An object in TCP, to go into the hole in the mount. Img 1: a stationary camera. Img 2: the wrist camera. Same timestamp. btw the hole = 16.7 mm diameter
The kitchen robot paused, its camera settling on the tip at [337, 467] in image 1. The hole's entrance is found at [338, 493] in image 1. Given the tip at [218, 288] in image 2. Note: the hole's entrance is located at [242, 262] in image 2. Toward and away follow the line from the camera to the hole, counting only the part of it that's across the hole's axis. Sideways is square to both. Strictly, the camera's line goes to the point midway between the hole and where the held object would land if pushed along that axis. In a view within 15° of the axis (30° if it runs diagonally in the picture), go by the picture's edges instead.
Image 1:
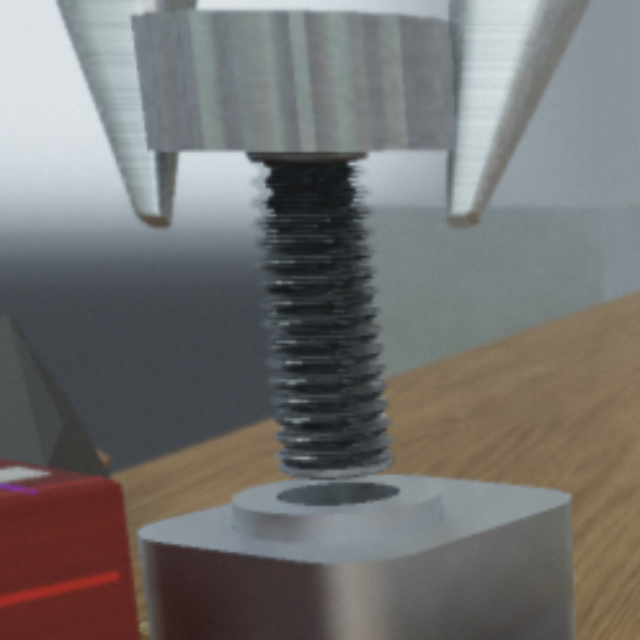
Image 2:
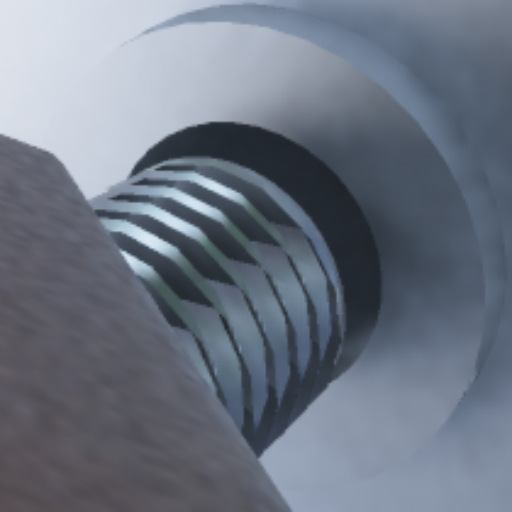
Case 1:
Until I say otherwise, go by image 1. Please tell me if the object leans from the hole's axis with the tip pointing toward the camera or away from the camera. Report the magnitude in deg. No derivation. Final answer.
2° away
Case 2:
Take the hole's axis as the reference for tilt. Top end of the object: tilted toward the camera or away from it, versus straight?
Toward
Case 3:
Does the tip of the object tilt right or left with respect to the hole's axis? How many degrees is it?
1° right
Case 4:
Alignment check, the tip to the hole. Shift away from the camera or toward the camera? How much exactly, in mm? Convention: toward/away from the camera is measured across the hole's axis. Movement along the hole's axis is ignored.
0.2 mm toward
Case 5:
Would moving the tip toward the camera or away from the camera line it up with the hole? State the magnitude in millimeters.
0.2 mm toward
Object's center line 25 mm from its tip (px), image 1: [319, 283]
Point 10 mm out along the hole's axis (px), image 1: [333, 421]
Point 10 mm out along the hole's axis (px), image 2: [164, 334]
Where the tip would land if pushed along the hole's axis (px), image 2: [245, 264]
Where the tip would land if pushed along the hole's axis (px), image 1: [339, 493]
